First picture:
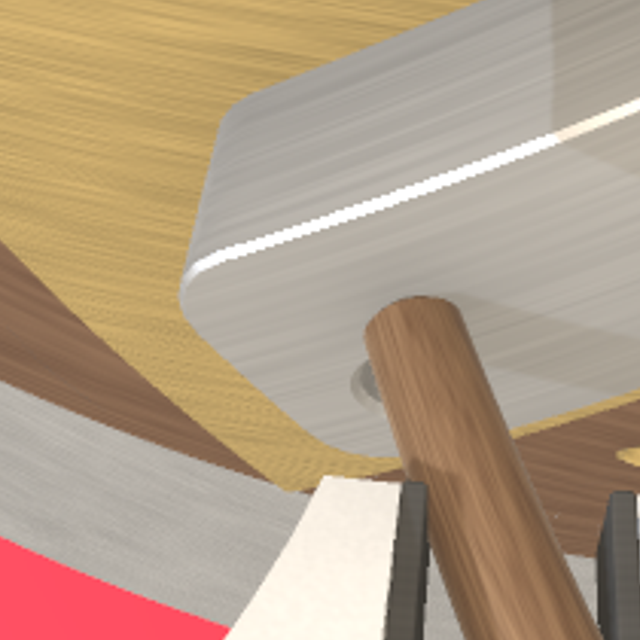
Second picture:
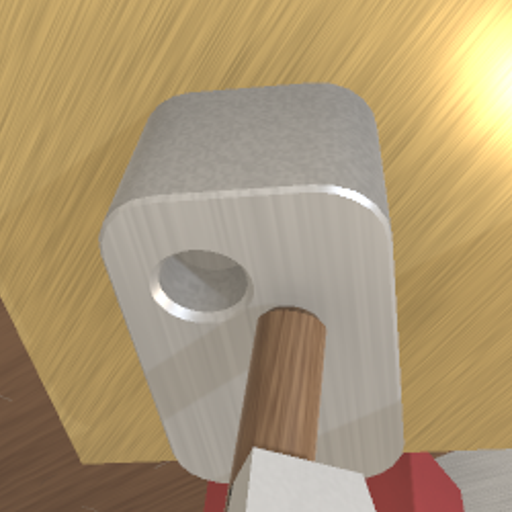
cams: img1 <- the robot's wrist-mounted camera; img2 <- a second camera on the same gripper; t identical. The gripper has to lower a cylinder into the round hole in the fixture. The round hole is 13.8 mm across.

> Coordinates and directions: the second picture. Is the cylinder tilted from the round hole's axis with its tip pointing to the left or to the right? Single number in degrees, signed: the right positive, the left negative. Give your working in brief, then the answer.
Tip at (292, 318)
10 mm back along its center line: (283, 388)
If it were straight, that would be at (289, 380)
The difference has a component of 4.4 px to the left
At about 7.07 px/mm, that's 4.4 / 7.07 = 0.6 mm
Its back end leans asin(0.6 / 10) = 3° that way, so its tip points to the right
Answer: 3

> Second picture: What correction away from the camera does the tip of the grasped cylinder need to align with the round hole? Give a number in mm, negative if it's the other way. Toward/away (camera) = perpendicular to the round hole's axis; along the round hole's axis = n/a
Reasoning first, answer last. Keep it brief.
The second picture: tip at (292, 318), round hole at (201, 287)
The first picture: tip at (410, 320), round hole at (419, 388)
Let g be the gap along the axis, d the offset away from the second picture's camera, and s the offset to the right in the second picture
s ≈ 14.5 mm
In the second picture it looks 2.0 mm out along the axis: 0.78 g + 0.63 d - 0.06 s = 2.0
In the first picture it looks -0.9 mm across the axis (right is positive): 0.96 d - 0.27 s = -0.9
Solving: g = 1.1 mm, d = 3.1 mm
Answer: -3.1

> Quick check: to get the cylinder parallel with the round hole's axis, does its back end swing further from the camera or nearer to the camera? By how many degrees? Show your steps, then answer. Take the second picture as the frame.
Tip at (292, 318)
10 mm back along its center line: (283, 388)
If it were straight, that would be at (289, 380)
The difference has a component of 11.0 px further from the camera
At about 4.43 px/mm, that's 11.0 / 4.43 = 2.5 mm
Its back end leans asin(2.5 / 10) = 14° that way, so its tip points nearer to the camera
Answer: nearer, 14°

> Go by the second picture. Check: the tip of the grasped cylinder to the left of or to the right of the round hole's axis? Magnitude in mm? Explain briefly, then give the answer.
Tip at (292, 318), round hole at (201, 287)
Gap along the axis ≈ 1.2 mm
Pushed straight in, it lands at (293, 311)
Its miss has a component of 93.5 px to the right
Scale that way ≈ 6.46 px/mm
Offset = 93.5 / 6.46 = 14.5 mm
Answer: right, 14.5 mm
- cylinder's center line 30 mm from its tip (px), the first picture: (500, 562)
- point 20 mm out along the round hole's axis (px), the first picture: (421, 536)
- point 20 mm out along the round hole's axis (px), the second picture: (173, 421)
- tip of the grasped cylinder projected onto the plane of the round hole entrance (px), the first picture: (410, 312)
